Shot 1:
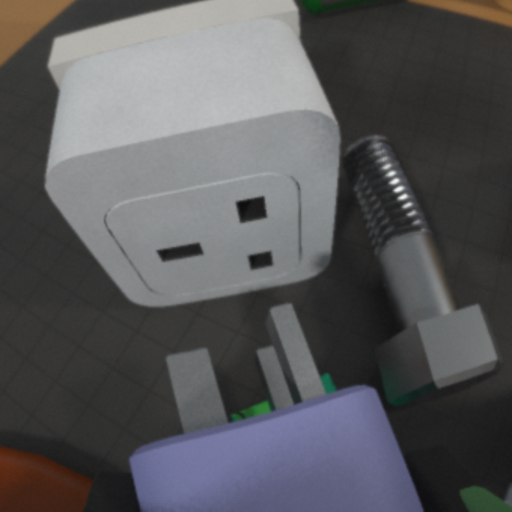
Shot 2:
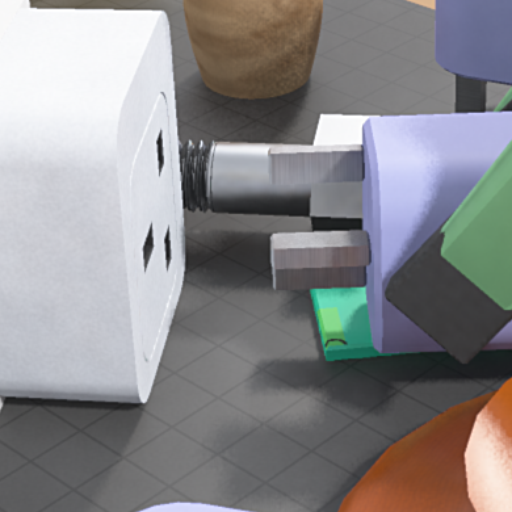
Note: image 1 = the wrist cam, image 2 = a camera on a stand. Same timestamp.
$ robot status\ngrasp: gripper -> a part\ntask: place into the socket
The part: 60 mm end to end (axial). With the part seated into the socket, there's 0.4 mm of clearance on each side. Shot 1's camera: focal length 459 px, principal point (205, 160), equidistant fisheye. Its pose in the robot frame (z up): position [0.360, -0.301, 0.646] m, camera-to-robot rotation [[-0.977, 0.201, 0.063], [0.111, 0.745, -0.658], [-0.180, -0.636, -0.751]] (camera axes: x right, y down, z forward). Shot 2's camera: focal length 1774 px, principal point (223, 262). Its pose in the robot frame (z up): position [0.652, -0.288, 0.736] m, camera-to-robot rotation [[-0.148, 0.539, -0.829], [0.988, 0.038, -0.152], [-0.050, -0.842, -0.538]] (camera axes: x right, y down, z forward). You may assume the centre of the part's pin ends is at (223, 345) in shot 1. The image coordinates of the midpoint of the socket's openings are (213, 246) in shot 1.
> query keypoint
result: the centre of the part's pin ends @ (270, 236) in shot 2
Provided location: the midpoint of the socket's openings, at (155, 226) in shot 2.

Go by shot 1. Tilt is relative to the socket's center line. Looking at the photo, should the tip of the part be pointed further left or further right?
It should be pointed further right.
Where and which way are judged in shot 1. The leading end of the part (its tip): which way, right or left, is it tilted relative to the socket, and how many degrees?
Left, 8°
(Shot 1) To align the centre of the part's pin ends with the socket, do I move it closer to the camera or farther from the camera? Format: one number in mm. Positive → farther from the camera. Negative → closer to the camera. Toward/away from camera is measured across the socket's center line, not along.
-0.9
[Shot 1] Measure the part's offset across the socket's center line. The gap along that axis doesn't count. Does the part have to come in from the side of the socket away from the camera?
Yes
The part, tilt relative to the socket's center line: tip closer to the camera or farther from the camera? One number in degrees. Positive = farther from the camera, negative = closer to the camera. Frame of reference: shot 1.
1
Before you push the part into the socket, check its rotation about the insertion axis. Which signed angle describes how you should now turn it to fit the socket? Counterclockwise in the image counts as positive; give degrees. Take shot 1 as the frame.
+11°
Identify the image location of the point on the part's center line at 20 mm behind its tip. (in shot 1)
(252, 441)
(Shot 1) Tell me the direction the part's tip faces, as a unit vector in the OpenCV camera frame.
[-0.24, -0.71, 0.66]
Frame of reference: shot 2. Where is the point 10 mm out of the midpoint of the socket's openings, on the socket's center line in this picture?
(206, 228)
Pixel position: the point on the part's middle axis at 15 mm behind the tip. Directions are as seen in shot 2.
(350, 234)
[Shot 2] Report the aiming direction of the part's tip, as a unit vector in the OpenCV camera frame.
[-1.00, 0.04, 0.04]
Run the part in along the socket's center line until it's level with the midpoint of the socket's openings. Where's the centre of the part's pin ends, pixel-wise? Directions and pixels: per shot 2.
(154, 232)
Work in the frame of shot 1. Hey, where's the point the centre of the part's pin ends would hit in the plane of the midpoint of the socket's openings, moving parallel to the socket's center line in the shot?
(210, 248)
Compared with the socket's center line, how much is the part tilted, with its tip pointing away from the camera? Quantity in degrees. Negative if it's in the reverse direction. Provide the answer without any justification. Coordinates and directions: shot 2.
-7
